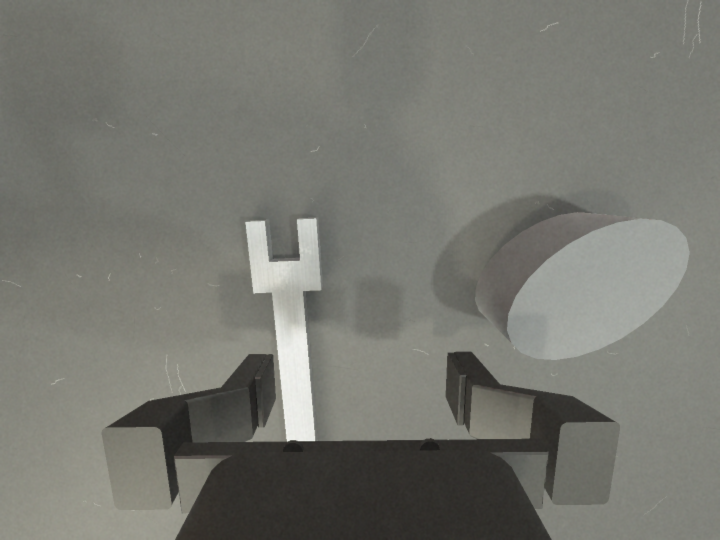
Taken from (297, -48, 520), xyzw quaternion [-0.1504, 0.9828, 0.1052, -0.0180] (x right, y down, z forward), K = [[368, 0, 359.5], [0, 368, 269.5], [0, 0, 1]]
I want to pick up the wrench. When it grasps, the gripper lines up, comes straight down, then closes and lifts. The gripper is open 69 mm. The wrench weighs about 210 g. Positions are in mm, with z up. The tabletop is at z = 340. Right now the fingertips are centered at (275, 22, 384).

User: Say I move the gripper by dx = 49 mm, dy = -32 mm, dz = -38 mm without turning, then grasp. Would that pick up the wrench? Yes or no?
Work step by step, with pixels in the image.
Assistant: Open fingertips: (210, 250) and (355, 248)
Their height above the table: 6 mm
Way in: clear.
The fingers overlap it by 3 mm from their tips.
Width at the pads: 33 mm
Once gripped, the pads press on it head-on.
Weight: about 210 g
Center of mass: (296, 376), 65 mm horizontally from the middle of where it's gripped
The pads can hold that.
Answer: Yes

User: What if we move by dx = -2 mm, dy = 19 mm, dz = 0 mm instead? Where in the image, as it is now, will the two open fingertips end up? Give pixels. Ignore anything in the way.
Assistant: (267, 417) and (434, 415)

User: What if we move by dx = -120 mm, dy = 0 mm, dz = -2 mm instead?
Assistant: (546, 450) and (707, 448)

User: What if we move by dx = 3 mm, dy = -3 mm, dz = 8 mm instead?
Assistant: (265, 379) and (447, 377)

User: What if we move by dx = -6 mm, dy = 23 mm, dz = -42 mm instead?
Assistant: (292, 378) and (423, 376)

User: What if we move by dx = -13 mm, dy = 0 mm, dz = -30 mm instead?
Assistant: (314, 353) and (457, 351)

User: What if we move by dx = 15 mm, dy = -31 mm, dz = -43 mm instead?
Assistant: (280, 270) and (419, 269)
